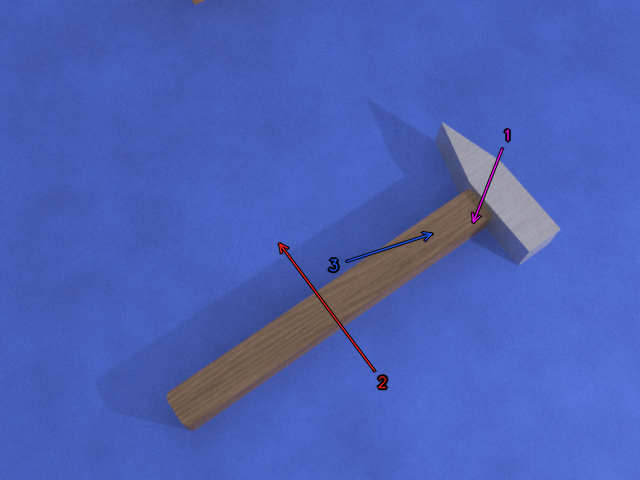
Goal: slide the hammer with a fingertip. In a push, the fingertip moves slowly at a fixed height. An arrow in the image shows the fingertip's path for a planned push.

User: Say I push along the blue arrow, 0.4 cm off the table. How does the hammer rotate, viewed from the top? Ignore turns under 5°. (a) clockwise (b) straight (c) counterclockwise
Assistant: c
